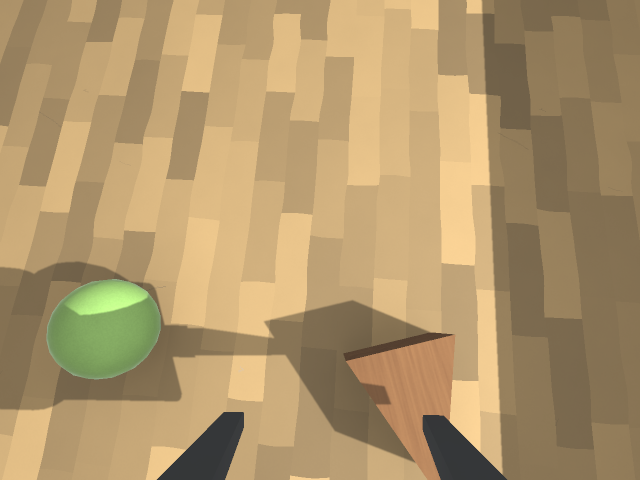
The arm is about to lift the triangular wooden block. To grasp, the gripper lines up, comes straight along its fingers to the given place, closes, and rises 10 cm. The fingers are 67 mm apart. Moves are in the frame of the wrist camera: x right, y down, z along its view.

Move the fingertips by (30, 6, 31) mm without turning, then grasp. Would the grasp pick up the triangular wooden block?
Yes
